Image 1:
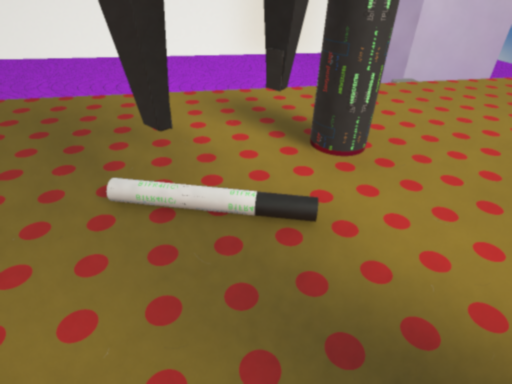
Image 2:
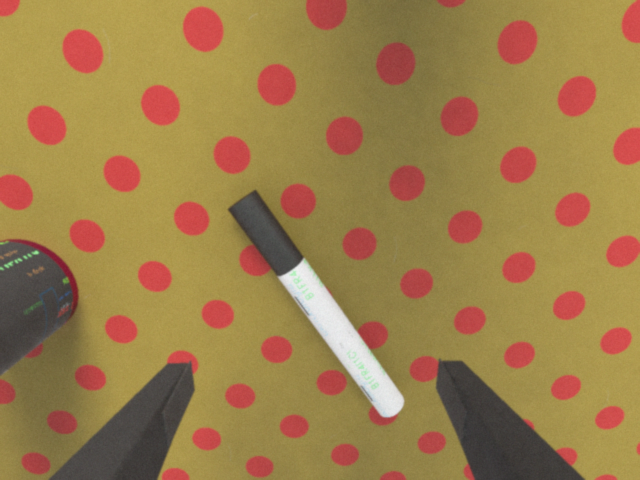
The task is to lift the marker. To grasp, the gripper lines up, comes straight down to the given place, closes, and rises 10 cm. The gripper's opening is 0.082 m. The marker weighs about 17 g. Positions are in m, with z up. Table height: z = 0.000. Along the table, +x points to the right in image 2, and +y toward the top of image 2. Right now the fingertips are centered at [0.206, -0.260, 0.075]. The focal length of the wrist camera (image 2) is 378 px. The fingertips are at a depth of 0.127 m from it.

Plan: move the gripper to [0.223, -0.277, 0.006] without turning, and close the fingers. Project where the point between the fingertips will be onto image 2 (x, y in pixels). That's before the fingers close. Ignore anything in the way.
[347, 318]

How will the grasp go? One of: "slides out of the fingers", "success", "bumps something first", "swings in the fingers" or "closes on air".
success

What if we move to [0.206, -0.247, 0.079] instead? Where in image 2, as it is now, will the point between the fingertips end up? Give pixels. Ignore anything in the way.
[315, 350]

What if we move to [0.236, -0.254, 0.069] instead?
[403, 348]

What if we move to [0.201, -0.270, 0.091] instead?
[299, 437]

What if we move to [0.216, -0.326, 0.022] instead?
[335, 416]

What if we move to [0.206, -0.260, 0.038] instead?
[315, 319]

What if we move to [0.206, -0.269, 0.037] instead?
[315, 336]

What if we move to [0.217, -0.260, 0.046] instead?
[341, 329]
